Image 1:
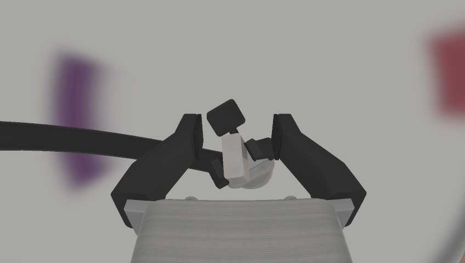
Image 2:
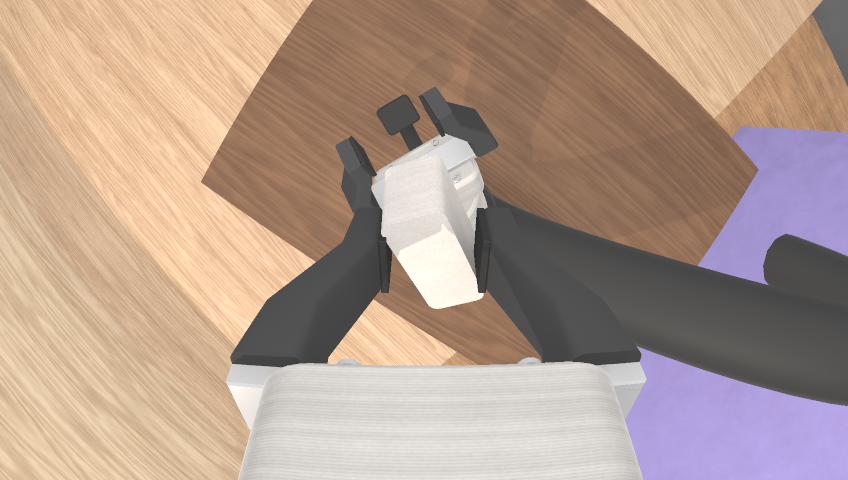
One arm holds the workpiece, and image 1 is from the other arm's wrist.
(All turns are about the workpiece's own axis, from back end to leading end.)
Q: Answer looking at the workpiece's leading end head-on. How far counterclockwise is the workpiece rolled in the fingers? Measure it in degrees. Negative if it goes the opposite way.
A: -21
